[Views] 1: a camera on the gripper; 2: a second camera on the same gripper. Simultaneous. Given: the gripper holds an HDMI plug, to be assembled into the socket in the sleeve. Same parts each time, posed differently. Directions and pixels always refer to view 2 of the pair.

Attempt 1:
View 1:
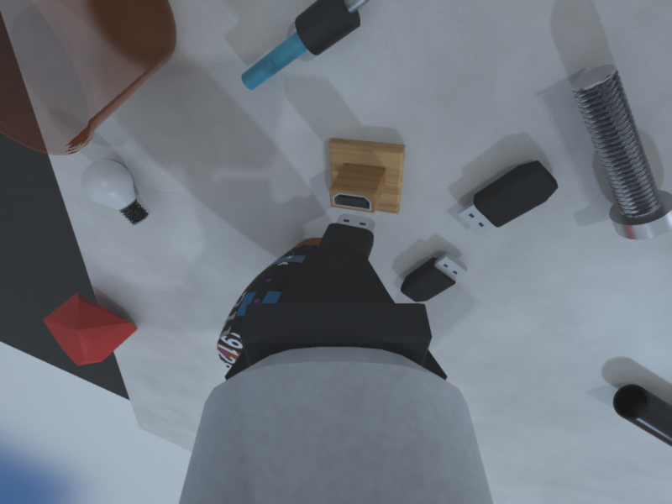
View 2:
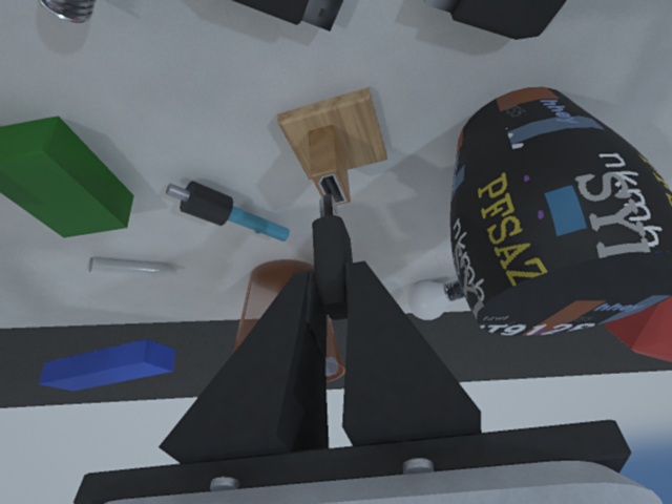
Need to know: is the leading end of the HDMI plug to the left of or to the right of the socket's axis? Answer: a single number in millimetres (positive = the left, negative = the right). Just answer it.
1.1
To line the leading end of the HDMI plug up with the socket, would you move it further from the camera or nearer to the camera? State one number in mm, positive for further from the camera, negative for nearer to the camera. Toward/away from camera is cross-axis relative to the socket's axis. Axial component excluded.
5.1
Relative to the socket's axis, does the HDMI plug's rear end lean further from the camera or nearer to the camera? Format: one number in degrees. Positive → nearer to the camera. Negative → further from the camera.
0
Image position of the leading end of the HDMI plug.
(329, 207)
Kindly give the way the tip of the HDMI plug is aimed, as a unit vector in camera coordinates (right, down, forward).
[-0.07, -0.87, 0.48]

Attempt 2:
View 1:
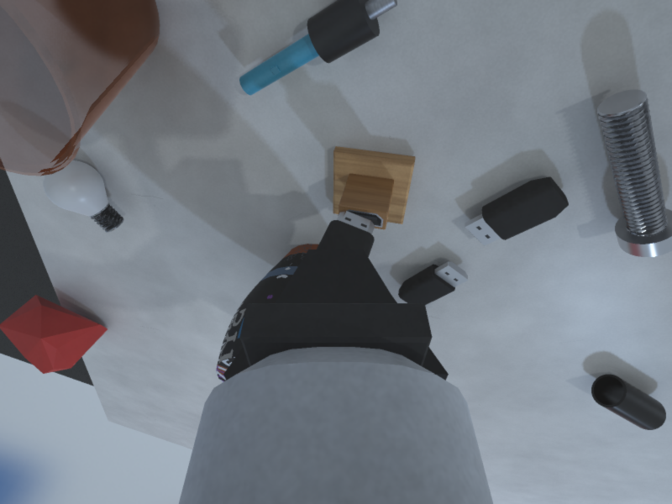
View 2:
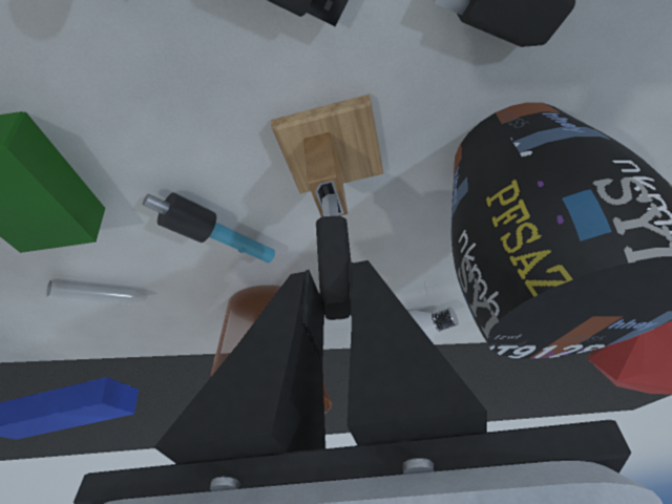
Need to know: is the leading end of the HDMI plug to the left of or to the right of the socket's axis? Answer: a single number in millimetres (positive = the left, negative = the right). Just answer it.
0.2
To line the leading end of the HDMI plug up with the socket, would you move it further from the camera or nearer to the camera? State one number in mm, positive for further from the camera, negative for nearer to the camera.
-1.6
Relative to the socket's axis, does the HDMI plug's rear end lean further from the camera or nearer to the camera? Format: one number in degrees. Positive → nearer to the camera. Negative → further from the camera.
-5
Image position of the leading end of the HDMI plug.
(329, 207)
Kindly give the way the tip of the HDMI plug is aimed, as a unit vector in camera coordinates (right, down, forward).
[-0.07, -0.87, 0.48]

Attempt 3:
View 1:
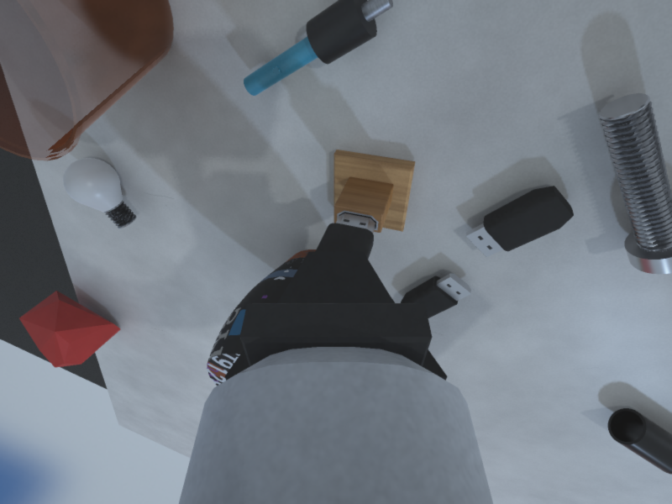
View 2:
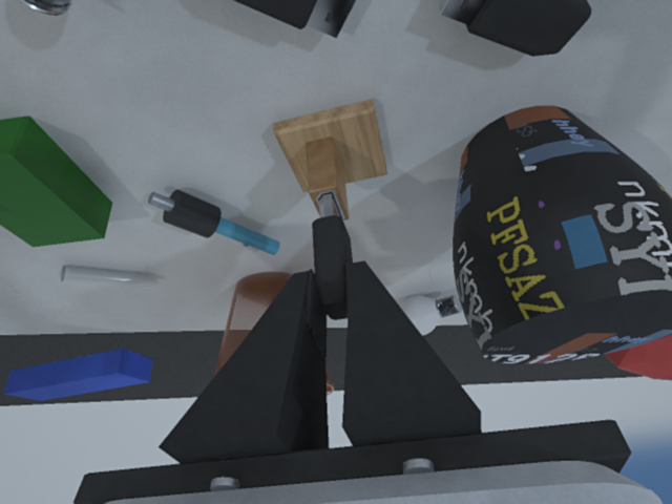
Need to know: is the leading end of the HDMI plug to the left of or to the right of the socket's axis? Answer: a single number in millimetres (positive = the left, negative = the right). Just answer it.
0.0
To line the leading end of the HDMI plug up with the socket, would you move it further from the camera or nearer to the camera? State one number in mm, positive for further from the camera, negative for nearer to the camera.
0.0
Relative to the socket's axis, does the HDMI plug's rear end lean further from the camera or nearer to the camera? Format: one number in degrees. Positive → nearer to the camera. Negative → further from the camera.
0
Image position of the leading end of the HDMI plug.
(329, 207)
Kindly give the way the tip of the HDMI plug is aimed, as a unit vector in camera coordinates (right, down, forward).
[-0.07, -0.87, 0.48]

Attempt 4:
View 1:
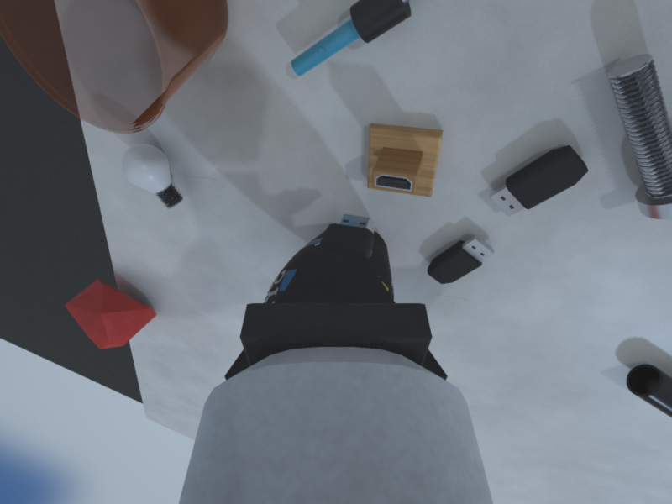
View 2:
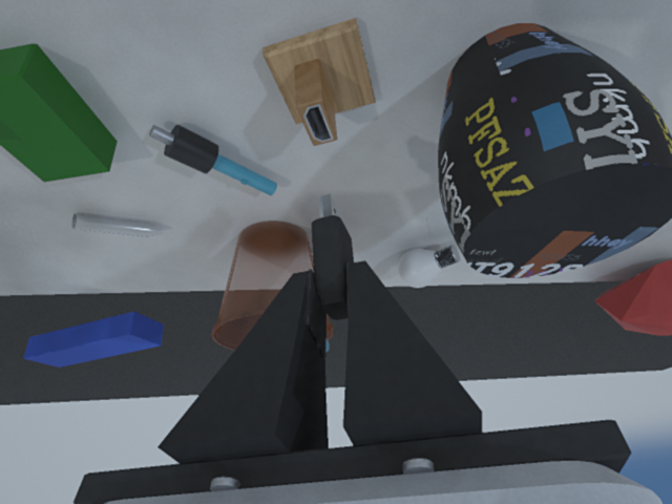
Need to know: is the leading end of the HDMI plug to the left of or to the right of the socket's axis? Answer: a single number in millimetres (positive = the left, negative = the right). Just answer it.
-2.0
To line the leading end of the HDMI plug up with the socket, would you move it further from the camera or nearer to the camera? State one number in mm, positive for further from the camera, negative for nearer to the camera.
-7.9
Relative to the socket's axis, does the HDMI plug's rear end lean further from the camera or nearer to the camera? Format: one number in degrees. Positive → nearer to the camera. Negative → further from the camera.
0
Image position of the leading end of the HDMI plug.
(330, 207)
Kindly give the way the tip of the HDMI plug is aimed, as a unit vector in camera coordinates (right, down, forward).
[-0.07, -0.87, 0.48]
